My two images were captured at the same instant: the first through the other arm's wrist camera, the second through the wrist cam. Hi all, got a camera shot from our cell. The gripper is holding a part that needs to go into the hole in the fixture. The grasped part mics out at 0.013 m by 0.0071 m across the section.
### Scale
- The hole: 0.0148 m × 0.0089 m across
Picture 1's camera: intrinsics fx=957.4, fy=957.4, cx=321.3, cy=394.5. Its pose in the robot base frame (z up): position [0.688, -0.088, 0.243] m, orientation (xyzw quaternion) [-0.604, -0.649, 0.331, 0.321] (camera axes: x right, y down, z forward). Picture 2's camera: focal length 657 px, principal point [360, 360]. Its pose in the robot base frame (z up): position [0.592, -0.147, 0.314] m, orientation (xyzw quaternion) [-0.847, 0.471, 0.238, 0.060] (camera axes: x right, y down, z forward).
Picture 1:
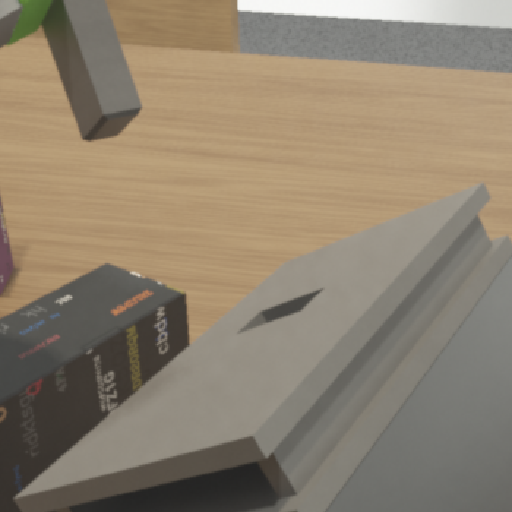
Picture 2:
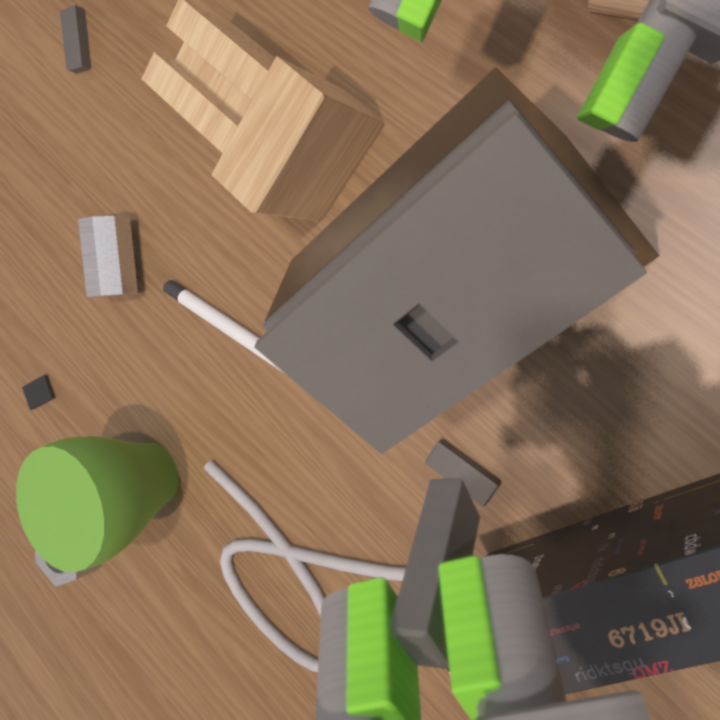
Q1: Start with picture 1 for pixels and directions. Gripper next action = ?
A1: Swing the part's rear end 11° left and 12° towards the camera, pivoting on its leading end. Roll it 23° counterclockwise, as seen from its rear end. Move the part 9 mm right and 16 mm towards the camera. Then guide it straight in.
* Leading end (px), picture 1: [113, 128]
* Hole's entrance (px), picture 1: [279, 311]
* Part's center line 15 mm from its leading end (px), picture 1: [83, 43]
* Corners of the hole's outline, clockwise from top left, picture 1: [235, 334], [260, 311], [324, 287], [300, 311]
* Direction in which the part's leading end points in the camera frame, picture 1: [0.32, 0.94, 0.09]
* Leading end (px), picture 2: [456, 495]
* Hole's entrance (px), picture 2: [425, 333]
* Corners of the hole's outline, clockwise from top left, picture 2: [392, 324], [419, 303], [458, 341], [432, 361]
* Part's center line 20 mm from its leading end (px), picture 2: [436, 580]
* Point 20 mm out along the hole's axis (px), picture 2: [424, 378]
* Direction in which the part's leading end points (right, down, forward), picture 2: [0.29, -0.67, 0.68]
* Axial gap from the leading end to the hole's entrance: 39 mm
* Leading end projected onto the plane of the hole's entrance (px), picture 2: [452, 388]
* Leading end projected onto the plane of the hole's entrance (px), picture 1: [226, 321]
